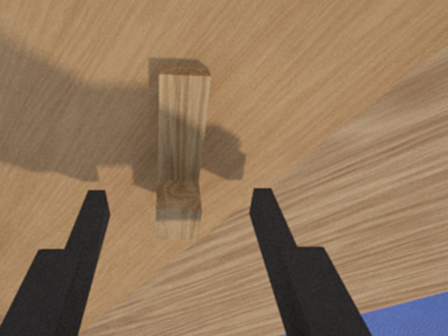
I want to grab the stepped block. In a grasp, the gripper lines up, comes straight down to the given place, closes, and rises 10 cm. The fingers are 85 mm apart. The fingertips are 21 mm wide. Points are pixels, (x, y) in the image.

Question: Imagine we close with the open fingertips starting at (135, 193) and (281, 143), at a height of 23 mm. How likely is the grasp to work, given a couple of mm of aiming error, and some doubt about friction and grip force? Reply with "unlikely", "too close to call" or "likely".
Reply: unlikely
